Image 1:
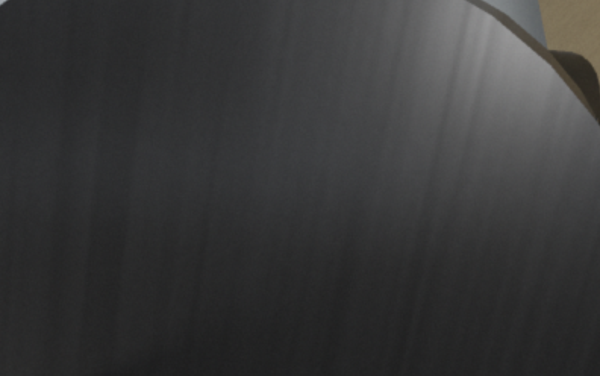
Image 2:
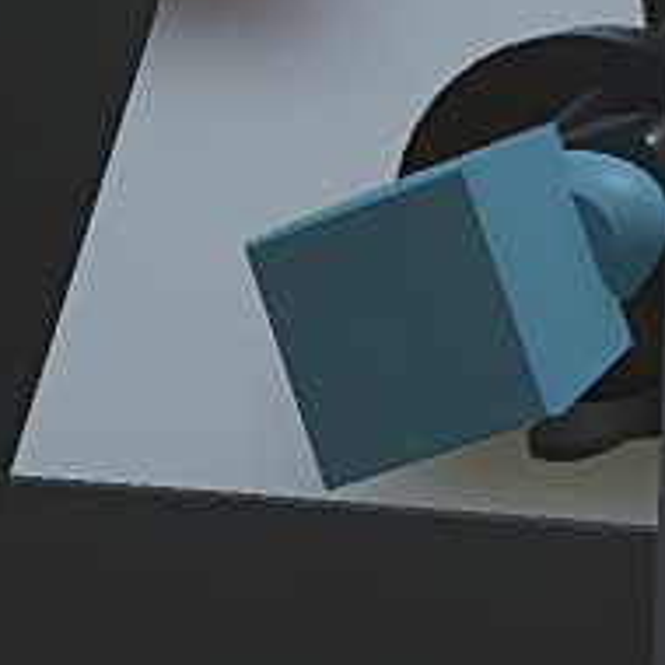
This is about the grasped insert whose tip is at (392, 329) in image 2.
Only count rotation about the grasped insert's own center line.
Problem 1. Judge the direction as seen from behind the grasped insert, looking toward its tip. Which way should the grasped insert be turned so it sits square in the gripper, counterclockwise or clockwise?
counterclockwise
